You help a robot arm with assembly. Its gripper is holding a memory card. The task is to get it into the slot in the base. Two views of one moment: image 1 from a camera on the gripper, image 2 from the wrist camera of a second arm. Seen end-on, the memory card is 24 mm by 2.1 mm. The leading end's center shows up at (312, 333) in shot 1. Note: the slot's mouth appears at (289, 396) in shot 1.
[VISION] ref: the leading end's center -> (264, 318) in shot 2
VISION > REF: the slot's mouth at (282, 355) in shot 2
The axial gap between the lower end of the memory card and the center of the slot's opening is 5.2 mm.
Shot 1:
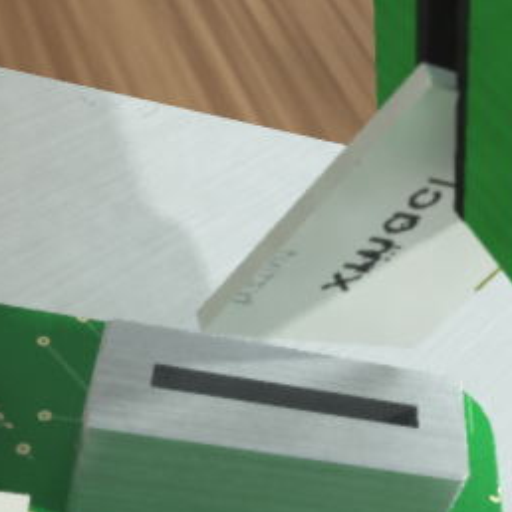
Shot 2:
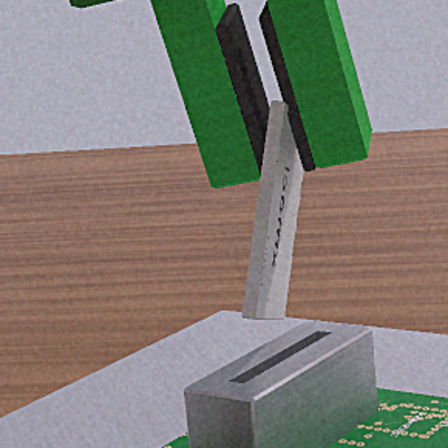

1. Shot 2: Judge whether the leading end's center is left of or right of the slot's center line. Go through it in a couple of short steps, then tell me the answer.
Leading end at (264, 318), slot at (282, 355)
Gap along the axis ≈ 5.2 mm
Pushed straight in, it lands at (267, 351)
Its miss has a component of 15.3 px left
Scale that way ≈ 6.56 px/mm
Offset = 15.3 / 6.56 = 2.3 mm
Answer: Left
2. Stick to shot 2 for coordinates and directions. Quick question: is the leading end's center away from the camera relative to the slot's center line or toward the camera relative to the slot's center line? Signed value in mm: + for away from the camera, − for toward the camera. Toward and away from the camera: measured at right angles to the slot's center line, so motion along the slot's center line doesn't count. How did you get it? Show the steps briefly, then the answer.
Shot 2: leading end at (264, 318), slot at (282, 355)
Shot 1: leading end at (312, 333), slot at (289, 396)
Let g be the gap along the axis, d the offset away from shot 2's camera, and s the offset to the right in shot 2
s ≈ -2.3 mm
In shot 2 it looks 5.7 mm out along the axis: 0.95 g + 0.31 d = 5.7
In shot 1 it looks 0.0 mm across the axis (right is positive): 0.68 d + 0.73 s = 0.0
Solving: g = 5.2 mm, d = 2.5 mm
Answer: +2.5
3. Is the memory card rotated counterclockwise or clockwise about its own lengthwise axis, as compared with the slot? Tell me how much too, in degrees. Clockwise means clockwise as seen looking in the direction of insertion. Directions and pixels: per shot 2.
Counterclockwise, 23 degrees
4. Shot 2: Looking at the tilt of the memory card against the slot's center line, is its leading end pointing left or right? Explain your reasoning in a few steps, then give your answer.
Leading end at (264, 318)
20 mm back along its center line: (281, 189)
If it were straight, that would be at (252, 190)
The difference has a component of 29.0 px right
At about 6.53 px/mm, that's 29.0 / 6.53 = 4.4 mm
Its upper end leans asin(4.4 / 20) = 13° that way, so its leading end points left
Answer: Left
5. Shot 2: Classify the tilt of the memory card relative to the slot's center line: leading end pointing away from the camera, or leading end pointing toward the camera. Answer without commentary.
Toward
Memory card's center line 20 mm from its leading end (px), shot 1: (446, 201)
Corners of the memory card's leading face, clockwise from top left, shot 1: (194, 313), (405, 331), (412, 349), (200, 334)
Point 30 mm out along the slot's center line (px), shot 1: (379, 145)
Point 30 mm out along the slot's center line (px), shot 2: (265, 160)
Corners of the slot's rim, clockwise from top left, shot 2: (228, 381), (317, 330), (332, 332), (243, 383)
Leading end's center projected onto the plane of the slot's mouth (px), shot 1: (298, 370)
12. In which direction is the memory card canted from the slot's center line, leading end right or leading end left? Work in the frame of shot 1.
Left
